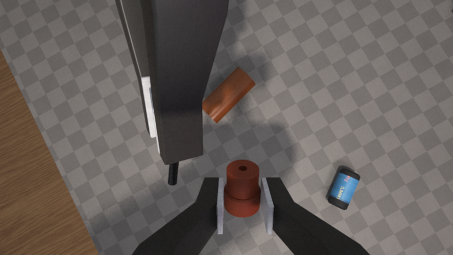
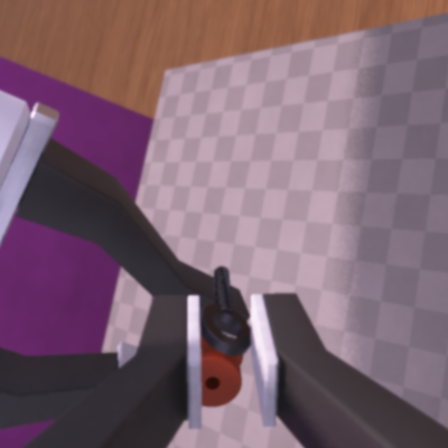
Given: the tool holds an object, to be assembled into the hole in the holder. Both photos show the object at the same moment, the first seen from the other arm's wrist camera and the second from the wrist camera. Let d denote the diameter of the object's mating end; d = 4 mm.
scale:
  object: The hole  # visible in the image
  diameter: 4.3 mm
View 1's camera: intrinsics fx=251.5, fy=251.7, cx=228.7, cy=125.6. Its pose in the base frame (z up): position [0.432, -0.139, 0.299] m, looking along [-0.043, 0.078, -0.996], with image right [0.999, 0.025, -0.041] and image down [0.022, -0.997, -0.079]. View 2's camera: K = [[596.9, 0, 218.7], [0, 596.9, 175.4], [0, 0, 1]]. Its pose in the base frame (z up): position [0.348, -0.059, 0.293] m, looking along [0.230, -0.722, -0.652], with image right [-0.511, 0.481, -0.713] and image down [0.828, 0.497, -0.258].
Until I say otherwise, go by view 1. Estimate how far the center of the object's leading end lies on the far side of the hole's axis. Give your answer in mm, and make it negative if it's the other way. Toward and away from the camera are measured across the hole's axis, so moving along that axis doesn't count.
-11.3

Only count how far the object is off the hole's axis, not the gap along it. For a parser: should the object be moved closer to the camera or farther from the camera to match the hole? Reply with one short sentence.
It should be moved farther from the camera.

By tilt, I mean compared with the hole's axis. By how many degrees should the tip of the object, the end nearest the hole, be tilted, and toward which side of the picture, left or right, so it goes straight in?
9° to the right

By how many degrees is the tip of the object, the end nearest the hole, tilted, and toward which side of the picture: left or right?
9° to the left

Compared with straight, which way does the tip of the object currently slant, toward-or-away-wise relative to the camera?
Toward the camera
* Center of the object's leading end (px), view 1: [172, 183]
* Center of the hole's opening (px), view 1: [242, 168]
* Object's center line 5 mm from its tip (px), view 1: [173, 173]
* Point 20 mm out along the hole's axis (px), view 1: [243, 132]
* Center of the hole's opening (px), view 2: [212, 383]
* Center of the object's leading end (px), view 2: [221, 271]
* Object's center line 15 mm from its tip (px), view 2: [224, 310]
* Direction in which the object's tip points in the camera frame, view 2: [-0.04, -0.46, 0.89]
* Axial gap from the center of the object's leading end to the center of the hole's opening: 2.5 mm
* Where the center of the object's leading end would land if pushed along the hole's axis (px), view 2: [220, 267]
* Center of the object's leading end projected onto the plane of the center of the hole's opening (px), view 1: [172, 187]

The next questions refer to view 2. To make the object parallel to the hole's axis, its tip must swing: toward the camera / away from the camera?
Away

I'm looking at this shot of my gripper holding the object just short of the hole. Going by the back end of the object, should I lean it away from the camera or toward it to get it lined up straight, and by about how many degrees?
Toward the camera, 10°
